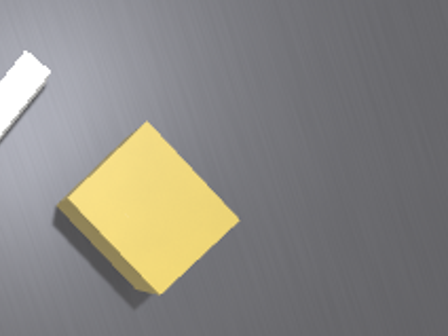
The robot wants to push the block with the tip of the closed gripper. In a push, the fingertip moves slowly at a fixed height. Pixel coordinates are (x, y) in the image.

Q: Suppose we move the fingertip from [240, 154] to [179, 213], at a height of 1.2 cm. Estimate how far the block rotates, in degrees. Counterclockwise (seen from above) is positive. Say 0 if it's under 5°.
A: -26
